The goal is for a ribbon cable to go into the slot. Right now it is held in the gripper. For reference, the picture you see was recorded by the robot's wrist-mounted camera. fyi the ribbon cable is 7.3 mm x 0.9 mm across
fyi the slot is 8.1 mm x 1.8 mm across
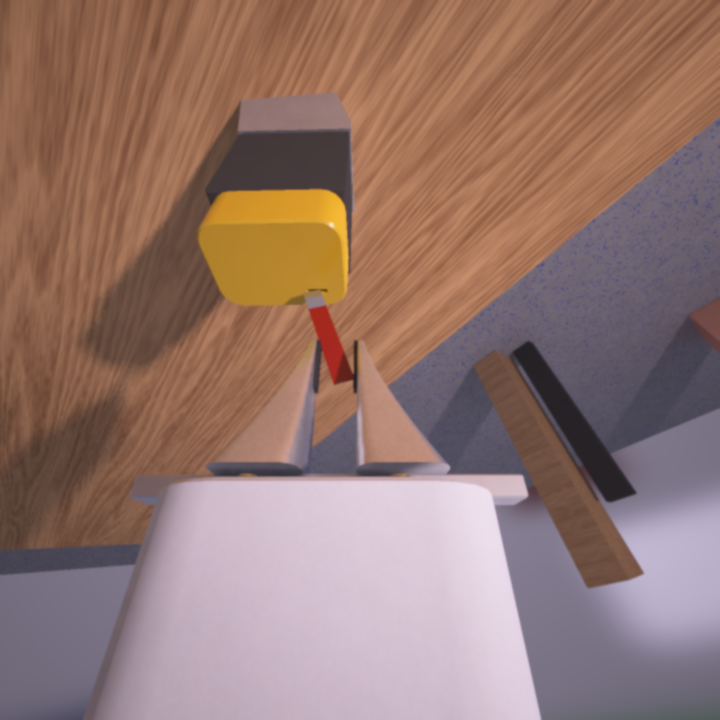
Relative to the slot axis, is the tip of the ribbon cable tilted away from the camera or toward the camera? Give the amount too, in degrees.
Away, 5 degrees
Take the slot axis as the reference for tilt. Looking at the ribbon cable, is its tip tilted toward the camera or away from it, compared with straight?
away
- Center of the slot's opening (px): [317, 291]
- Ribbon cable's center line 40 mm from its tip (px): [337, 363]
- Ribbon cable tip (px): [311, 292]
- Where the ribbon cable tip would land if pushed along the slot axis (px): [312, 289]
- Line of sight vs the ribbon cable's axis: 39 degrees
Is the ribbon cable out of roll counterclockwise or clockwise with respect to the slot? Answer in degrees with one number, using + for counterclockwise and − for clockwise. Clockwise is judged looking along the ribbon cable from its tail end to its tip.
-1
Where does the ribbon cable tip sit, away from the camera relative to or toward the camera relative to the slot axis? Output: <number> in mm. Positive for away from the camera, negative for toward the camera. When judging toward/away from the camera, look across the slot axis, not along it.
-0.7
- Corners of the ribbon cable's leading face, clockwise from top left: [303, 292], [320, 289], [320, 291], [303, 294]
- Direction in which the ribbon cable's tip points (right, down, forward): [-0.31, -0.74, 0.60]
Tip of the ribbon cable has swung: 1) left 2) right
1
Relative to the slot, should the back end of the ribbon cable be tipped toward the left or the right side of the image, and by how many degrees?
Toward the left side, 18 degrees
